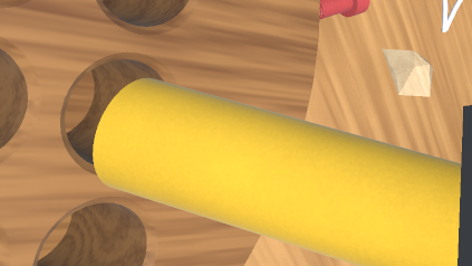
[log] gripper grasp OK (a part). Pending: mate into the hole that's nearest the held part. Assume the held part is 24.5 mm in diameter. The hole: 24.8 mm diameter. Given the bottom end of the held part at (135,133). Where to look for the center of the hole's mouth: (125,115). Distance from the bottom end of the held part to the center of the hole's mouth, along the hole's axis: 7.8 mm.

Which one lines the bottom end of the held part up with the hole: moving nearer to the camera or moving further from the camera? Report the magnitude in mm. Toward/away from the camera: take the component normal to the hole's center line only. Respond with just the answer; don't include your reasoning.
1 mm further
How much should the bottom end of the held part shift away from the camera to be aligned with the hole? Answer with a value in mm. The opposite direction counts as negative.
1
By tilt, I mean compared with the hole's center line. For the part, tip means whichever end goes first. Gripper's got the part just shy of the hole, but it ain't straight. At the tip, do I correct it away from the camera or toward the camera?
Away
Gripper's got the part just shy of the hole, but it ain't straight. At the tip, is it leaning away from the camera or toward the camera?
Toward
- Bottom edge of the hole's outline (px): (104,168)
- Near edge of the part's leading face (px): (99,122)
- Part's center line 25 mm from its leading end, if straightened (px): (205,154)
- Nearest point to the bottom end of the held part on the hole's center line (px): (145,120)
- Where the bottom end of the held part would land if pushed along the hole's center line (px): (115,126)
